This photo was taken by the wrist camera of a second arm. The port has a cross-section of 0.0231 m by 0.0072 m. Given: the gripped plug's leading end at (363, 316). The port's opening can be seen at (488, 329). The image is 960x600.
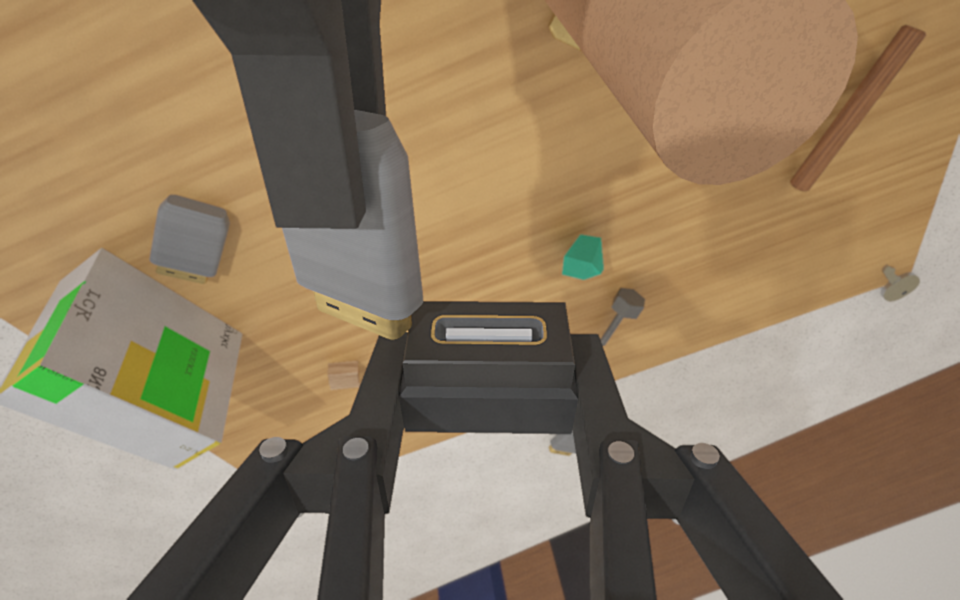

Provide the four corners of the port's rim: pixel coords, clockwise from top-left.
(436, 317), (542, 318), (544, 342), (433, 341)

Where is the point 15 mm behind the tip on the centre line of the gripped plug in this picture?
(352, 257)

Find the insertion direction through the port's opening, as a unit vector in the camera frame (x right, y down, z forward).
[0.00, 0.74, 0.67]

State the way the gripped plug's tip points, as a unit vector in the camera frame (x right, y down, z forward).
[0.02, 0.79, 0.61]

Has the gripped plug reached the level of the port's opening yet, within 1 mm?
yes

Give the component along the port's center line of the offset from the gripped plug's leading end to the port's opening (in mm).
1 mm

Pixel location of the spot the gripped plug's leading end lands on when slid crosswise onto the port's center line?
(488, 326)

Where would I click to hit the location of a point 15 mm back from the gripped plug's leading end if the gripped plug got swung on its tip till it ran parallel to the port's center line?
(352, 261)

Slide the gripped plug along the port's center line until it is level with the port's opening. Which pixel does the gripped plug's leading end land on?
(364, 319)

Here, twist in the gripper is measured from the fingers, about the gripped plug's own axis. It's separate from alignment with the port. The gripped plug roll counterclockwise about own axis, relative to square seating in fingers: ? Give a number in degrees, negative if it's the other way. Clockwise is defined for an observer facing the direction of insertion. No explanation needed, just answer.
-29

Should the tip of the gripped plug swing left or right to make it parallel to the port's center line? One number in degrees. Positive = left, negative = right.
0

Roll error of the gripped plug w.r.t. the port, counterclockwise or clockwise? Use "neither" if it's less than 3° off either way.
clockwise

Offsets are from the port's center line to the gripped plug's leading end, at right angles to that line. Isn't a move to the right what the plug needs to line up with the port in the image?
Yes

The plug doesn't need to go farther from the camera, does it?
No, it doesn't.

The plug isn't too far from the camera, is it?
Yes, it is.

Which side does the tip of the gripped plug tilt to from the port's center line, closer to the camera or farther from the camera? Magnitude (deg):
closer, 5°

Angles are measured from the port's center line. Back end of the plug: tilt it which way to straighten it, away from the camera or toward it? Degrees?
Toward the camera, 5°
